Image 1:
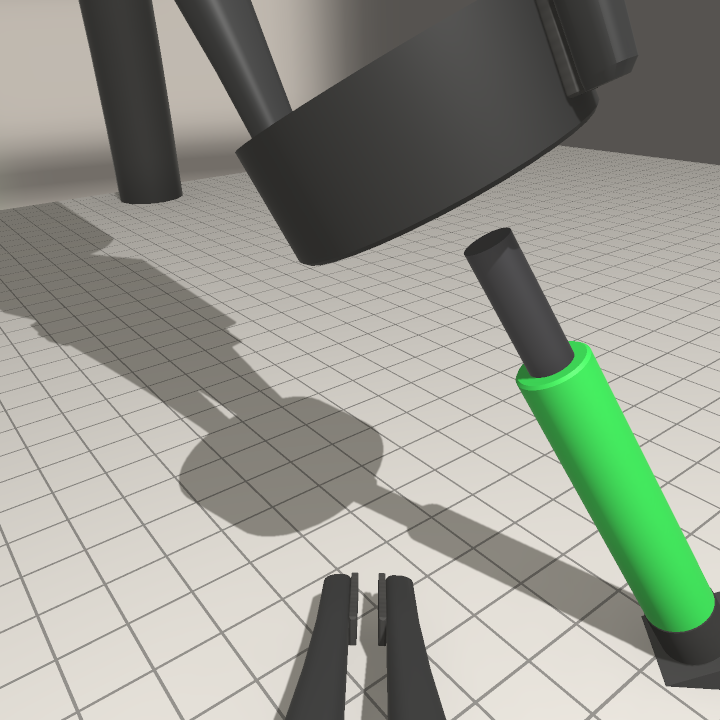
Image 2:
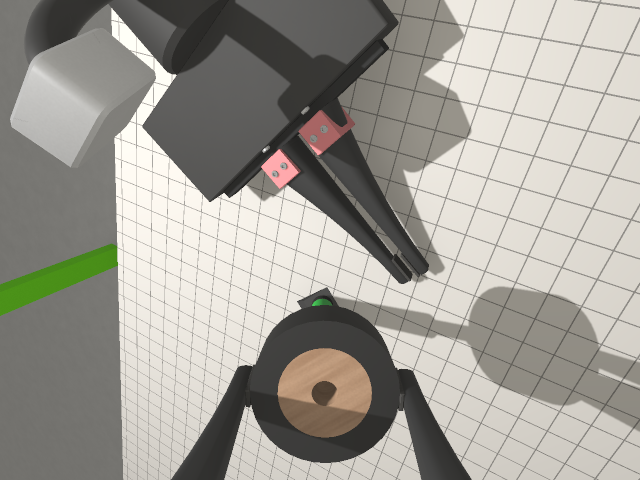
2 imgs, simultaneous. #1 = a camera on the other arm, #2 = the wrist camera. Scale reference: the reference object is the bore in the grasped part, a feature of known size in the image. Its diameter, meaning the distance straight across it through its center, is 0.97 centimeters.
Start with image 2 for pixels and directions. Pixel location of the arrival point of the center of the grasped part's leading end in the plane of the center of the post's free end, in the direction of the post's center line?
(324, 357)
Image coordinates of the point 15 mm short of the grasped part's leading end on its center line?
(324, 385)
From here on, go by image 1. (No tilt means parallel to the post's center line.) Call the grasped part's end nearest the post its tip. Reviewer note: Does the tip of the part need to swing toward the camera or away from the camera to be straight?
The tip needs to swing 2° away from the camera.
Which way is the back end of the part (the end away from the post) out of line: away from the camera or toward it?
Away from the camera
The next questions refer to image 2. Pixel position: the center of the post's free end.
(320, 359)
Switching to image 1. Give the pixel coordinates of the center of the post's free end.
(487, 241)
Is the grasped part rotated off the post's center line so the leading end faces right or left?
left
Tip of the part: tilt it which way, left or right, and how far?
2° to the right
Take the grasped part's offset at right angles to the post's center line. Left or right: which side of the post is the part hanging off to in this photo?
left
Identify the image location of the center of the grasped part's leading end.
(441, 184)
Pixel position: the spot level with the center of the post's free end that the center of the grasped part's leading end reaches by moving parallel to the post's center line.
(475, 247)
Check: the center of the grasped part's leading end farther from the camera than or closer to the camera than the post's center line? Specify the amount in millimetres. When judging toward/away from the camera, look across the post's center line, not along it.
0.2 mm farther
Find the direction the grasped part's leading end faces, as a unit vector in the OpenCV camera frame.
[0.48, 0.82, 0.30]
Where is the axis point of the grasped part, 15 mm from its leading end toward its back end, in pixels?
(400, 102)
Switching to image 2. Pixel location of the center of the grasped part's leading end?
(324, 368)
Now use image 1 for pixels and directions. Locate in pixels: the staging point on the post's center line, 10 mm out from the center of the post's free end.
(461, 192)
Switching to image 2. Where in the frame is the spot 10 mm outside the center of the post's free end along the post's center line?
(320, 368)
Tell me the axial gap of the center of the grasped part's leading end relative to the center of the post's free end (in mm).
12.9
